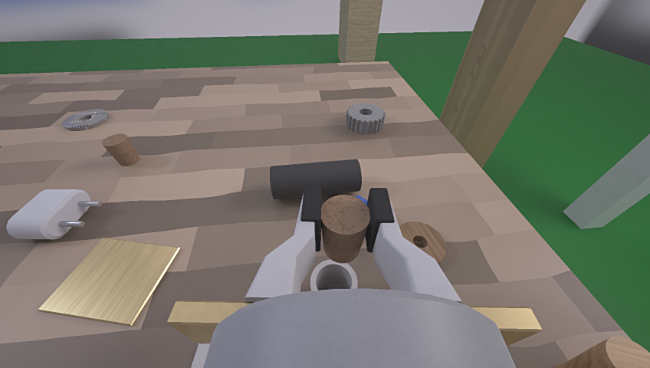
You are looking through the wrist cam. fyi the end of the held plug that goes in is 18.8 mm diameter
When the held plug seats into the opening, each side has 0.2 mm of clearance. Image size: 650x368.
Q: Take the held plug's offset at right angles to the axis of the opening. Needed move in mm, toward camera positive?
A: 5.6 mm
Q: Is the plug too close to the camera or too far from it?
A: Too far
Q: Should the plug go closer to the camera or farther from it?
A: Closer
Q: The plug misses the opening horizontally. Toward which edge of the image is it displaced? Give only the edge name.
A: right
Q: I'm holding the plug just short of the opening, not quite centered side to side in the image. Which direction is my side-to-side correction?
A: Leftward.
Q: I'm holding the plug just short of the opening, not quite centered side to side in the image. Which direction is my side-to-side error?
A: Rightward.
